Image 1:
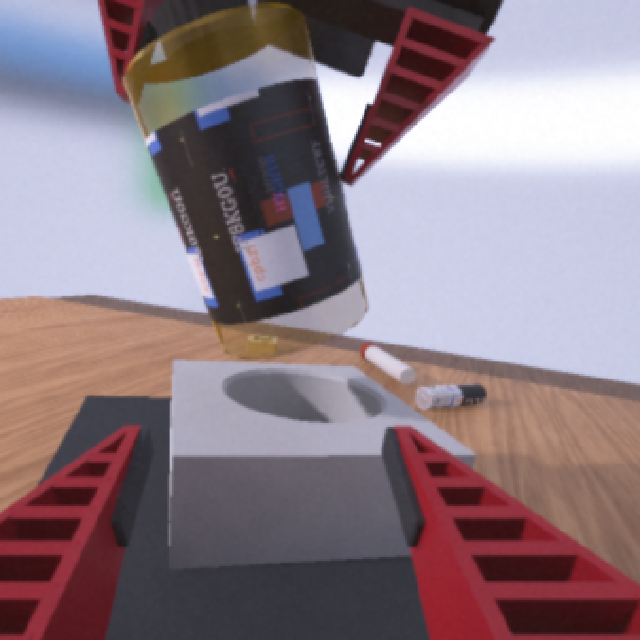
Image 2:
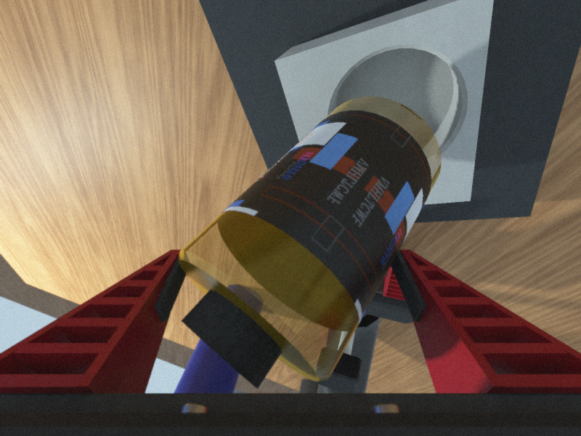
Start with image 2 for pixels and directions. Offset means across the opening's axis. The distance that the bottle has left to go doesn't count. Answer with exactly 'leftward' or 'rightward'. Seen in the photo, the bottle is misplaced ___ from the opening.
leftward

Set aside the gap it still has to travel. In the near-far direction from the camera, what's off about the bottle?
It's too far from the camera.

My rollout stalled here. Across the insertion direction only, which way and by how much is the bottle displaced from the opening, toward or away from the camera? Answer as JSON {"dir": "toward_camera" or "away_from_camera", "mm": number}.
{"dir": "away_from_camera", "mm": 5.9}

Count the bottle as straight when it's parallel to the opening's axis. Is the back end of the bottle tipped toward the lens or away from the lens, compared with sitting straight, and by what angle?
Away from the lens, 5°

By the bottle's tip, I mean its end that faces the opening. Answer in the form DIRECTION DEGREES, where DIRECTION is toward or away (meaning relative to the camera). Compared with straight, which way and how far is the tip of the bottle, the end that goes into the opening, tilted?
toward 5

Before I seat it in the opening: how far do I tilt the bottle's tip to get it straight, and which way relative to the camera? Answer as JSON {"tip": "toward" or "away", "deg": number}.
{"tip": "away", "deg": 5}

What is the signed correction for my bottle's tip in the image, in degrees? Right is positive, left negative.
-23°

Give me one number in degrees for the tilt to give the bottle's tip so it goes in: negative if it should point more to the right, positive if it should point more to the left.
+23°

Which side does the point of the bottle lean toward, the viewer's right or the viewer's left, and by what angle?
The viewer's right, 23°
